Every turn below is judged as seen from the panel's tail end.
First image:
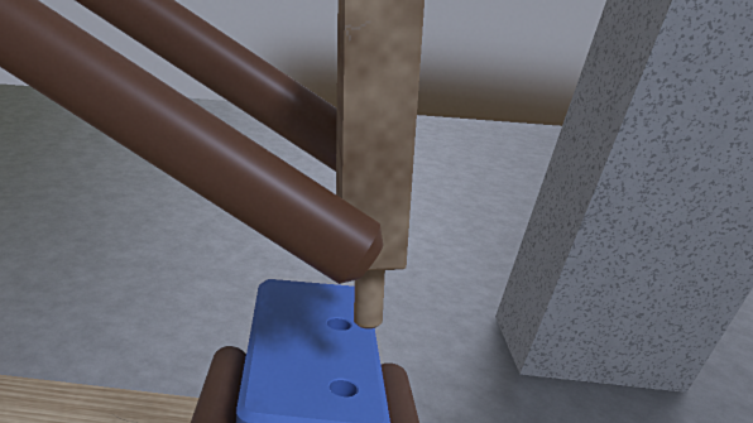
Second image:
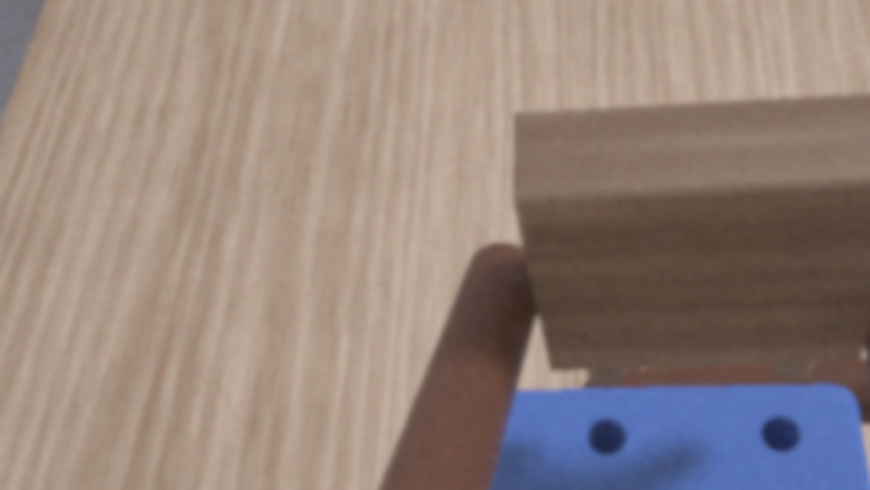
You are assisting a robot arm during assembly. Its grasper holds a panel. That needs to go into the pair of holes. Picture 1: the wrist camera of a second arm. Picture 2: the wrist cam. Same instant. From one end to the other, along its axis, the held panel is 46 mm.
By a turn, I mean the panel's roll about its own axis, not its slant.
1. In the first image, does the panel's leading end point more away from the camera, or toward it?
Away
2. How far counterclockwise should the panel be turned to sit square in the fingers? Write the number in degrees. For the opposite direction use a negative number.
-8
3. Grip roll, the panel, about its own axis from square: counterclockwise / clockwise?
Counterclockwise
